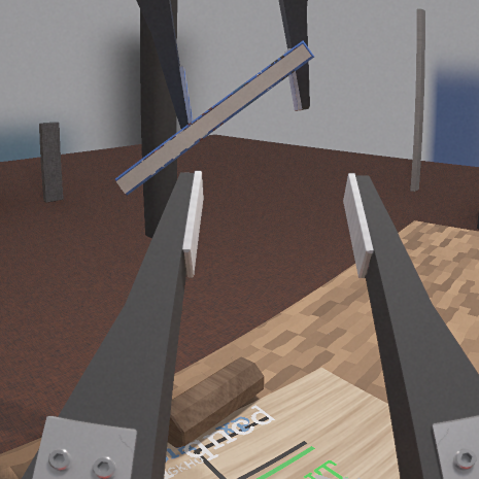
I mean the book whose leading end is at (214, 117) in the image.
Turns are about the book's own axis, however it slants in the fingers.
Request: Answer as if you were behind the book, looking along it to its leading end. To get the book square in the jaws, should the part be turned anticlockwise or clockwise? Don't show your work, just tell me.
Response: Anticlockwise
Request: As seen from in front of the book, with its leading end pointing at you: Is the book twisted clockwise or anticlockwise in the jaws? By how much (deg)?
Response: Anticlockwise, 27 deg
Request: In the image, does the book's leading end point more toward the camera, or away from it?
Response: Toward
